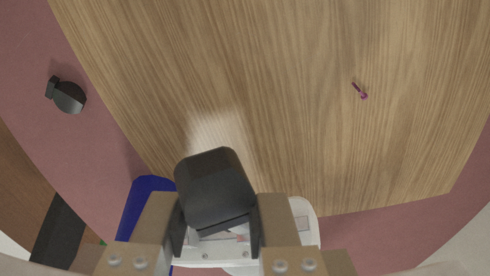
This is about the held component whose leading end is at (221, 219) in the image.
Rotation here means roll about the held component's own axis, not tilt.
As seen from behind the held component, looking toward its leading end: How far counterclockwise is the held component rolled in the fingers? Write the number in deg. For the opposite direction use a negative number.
20

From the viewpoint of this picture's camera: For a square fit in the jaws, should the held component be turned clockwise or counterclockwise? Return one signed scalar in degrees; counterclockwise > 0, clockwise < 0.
-20

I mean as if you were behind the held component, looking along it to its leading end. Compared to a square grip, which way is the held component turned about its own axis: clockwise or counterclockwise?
counterclockwise
